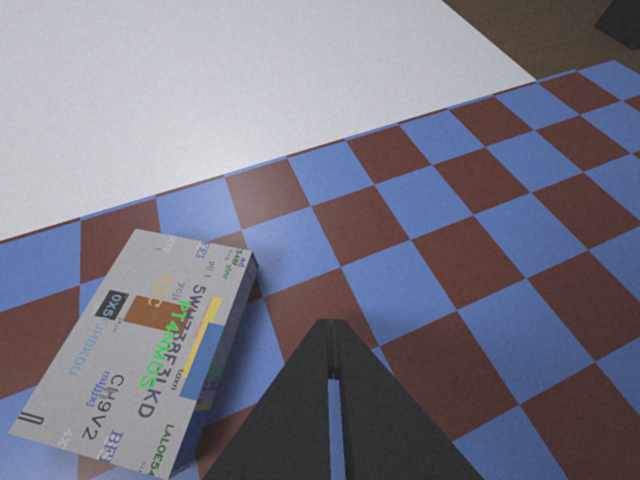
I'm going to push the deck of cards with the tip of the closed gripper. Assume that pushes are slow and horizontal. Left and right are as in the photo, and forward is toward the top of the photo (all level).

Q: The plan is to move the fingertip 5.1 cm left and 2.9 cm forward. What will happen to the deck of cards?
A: It slides, and turns counterclockwise by about 20° (seen from above).
